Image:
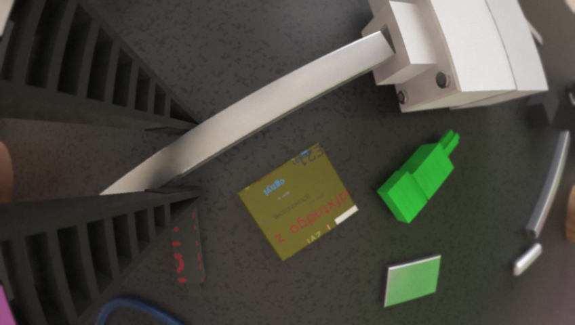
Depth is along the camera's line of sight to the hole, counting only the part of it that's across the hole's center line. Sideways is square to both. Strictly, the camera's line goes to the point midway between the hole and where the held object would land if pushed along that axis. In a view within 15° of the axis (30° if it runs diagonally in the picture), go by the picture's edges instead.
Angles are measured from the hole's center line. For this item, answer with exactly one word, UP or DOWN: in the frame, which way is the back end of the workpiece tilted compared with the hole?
DOWN
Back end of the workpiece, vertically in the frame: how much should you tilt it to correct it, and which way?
20.4°, up
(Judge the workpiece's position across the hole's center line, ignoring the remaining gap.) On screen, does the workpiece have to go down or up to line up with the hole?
Up
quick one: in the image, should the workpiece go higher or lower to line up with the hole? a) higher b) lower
a
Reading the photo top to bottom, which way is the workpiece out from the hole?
Toward the bottom
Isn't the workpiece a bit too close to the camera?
Yes
